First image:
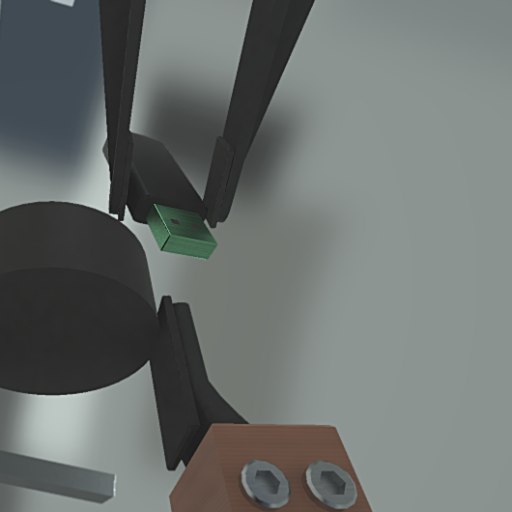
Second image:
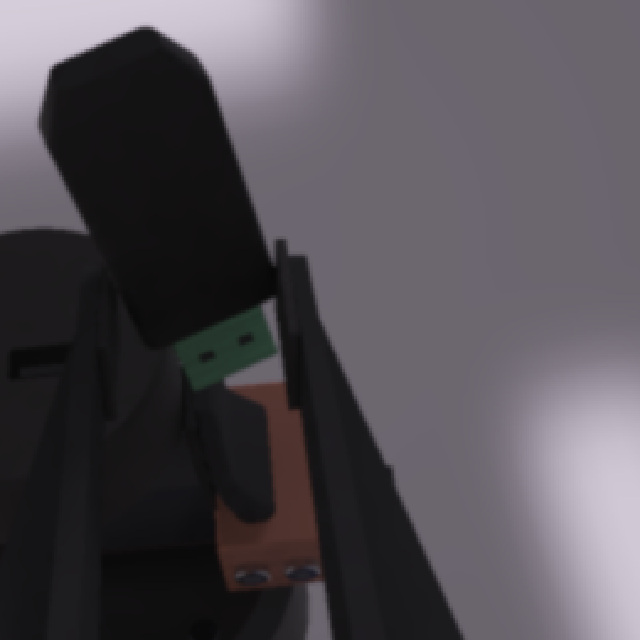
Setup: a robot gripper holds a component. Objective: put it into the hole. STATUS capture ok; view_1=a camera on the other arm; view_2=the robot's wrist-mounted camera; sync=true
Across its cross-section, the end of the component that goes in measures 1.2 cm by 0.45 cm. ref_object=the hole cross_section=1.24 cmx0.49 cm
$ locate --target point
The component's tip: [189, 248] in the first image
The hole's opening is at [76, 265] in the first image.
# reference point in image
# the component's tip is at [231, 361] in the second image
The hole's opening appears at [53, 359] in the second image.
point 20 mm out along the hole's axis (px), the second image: [16, 272]
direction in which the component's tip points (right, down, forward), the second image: [0.25, 0.65, 0.72]
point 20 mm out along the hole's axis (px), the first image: [74, 207]

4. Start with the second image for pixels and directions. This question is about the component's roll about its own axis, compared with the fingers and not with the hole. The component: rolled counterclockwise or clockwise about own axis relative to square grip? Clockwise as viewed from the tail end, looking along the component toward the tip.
counterclockwise
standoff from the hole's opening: 1 mm

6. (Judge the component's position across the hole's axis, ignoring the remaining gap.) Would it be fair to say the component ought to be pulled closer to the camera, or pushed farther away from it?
pushed

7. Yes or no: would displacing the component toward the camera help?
No
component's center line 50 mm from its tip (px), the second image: [111, 72]
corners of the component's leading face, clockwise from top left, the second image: [183, 368], [267, 330], [279, 354], [194, 393]
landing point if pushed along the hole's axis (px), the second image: [232, 367]
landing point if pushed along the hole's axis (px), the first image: [191, 252]

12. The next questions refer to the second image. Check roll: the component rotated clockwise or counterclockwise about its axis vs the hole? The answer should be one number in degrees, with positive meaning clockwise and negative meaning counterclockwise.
-18

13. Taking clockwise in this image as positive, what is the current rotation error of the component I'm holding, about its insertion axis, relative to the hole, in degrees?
-18°

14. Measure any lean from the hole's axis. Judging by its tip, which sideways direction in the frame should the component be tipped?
Left

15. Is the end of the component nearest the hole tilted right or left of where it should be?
right
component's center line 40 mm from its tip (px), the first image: [139, 158]

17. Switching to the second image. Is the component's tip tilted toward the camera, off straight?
Yes.

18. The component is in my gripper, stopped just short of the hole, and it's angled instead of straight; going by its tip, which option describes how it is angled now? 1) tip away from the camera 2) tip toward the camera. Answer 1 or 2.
2

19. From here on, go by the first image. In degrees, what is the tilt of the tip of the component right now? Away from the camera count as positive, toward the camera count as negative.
-3°
